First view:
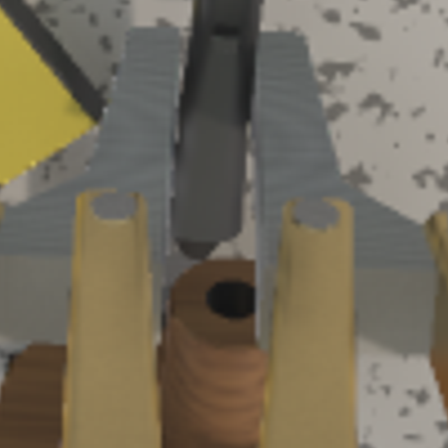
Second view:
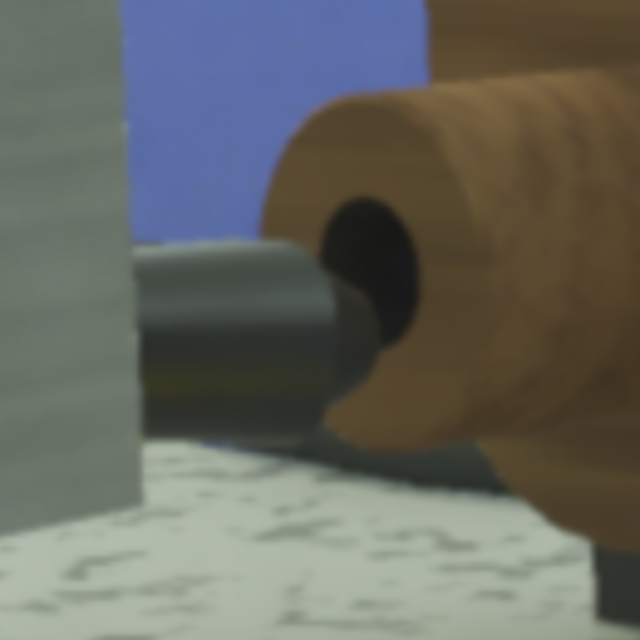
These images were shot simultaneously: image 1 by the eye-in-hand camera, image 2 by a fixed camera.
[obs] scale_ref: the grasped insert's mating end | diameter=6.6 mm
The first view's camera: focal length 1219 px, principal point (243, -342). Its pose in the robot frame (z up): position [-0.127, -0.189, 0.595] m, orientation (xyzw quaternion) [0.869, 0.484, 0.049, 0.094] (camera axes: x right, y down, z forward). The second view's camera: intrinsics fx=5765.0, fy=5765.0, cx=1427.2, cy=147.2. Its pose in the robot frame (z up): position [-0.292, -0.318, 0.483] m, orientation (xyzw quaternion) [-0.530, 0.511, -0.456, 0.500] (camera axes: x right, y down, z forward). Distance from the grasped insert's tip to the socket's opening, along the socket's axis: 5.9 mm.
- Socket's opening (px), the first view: (233, 299)
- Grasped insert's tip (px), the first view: (196, 246)
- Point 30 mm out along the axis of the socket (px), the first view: (249, 94)
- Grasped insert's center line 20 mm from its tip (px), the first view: (212, 119)
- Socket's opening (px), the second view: (369, 273)
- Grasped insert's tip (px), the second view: (348, 339)
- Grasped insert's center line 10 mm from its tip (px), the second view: (163, 344)
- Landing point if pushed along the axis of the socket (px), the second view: (448, 325)
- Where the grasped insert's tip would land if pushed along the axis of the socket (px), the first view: (193, 285)
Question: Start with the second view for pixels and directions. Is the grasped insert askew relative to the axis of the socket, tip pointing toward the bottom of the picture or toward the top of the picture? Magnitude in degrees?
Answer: 5 deg down
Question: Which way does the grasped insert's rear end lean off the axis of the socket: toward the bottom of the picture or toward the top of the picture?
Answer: Up
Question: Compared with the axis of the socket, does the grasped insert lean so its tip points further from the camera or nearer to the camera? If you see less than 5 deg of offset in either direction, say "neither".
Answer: neither
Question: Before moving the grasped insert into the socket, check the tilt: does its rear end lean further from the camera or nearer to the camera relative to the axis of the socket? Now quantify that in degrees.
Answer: 2 deg further
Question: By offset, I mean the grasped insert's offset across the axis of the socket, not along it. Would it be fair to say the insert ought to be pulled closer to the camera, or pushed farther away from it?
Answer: pushed
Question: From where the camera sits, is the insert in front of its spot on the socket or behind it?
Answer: in front
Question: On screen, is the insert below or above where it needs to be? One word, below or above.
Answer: below
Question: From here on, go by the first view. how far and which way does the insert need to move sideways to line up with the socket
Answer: 5.4 mm right
